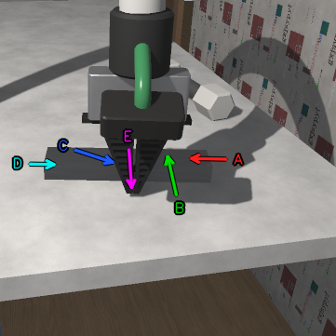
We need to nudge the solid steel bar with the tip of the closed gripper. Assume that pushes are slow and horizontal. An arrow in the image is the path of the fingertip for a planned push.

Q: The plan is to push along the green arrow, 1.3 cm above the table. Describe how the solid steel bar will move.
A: It slides, and turns counterclockwise by about 25° (seen from above).
